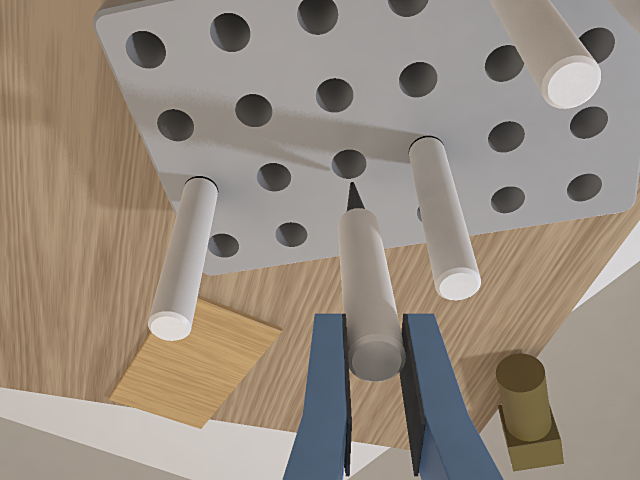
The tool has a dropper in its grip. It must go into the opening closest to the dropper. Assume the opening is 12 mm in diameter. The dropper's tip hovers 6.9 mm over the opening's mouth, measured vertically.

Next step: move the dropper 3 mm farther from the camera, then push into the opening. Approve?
No. That move goes the wrong way. Swing the dropper's back end 14° farther from the camera, pivoting on its leading end. Shift the dropper 3 mm closer to the camera. Then slide it straight in.
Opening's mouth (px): (349, 164)
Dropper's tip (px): (352, 183)
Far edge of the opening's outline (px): (350, 178)
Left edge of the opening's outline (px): (331, 165)
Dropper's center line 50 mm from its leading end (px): (361, 250)
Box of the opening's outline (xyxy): [331, 149, 366, 178]
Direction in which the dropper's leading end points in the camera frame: [0.00, -0.43, 0.90]
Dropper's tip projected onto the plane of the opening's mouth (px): (351, 172)
